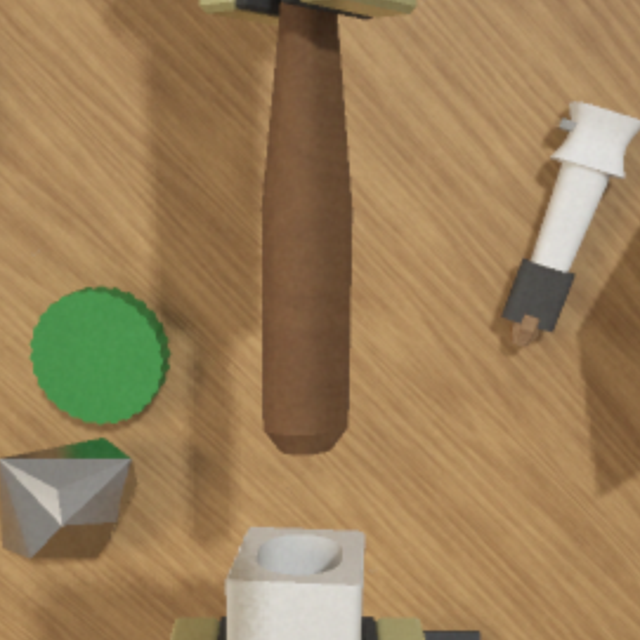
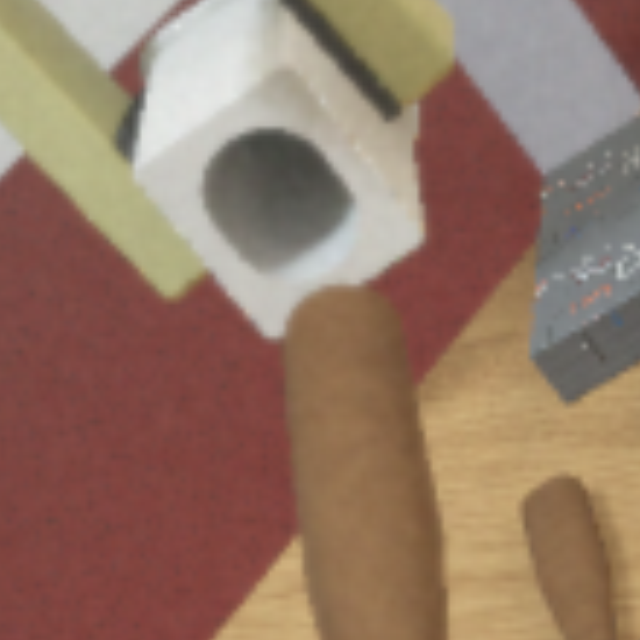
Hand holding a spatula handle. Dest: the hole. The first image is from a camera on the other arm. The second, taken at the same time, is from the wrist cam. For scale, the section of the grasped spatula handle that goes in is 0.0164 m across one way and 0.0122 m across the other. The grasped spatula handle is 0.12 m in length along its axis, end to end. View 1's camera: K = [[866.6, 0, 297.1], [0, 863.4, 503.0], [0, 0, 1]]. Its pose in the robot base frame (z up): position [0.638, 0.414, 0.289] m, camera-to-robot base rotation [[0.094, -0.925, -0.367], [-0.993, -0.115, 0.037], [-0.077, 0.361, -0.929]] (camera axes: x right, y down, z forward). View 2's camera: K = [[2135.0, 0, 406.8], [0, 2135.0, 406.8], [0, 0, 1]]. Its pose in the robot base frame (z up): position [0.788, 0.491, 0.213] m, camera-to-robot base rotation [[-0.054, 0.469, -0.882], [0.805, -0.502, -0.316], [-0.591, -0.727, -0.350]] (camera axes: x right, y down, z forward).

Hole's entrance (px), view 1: (300,553)
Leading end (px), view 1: (305,450)
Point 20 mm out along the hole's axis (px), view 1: (301,439)
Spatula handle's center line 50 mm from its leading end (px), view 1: (307,145)
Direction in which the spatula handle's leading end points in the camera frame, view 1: [0.00, 0.97, 0.24]
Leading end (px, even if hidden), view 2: (340,336)
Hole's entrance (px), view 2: (280,205)
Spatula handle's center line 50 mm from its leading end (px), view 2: (383,622)
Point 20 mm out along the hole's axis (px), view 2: (280,282)
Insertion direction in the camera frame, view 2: [-0.05, -0.46, 0.89]
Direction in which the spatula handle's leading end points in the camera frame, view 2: [-0.10, -0.50, 0.86]
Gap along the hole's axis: 15 mm
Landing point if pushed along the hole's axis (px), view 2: (337,275)
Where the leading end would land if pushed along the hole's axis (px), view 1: (304,533)

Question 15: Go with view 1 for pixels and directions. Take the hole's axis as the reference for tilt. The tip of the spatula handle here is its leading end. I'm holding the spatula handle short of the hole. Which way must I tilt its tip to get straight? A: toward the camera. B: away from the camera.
B

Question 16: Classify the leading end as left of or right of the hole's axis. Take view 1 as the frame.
Right

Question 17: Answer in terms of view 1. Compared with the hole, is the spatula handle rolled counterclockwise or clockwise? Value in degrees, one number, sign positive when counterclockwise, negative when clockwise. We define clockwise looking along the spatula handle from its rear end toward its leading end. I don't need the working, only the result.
-35

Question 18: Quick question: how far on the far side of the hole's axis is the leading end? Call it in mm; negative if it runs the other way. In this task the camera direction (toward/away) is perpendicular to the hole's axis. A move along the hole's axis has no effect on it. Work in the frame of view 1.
10

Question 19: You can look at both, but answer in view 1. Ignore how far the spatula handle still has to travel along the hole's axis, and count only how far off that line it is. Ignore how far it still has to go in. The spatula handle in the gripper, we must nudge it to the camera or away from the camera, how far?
To the camera, 10 mm.
